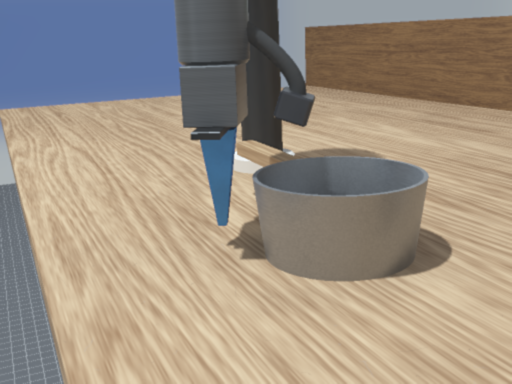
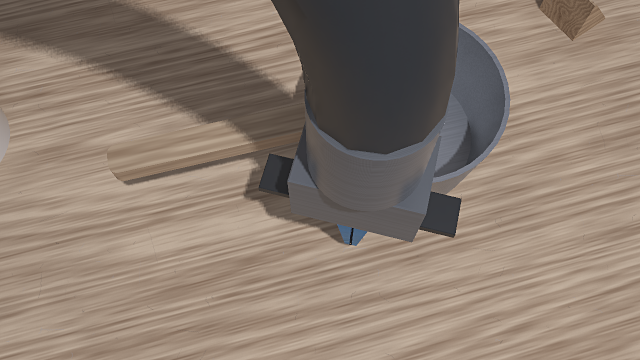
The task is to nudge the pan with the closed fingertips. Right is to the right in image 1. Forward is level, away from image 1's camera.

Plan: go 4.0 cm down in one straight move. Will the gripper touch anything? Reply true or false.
true
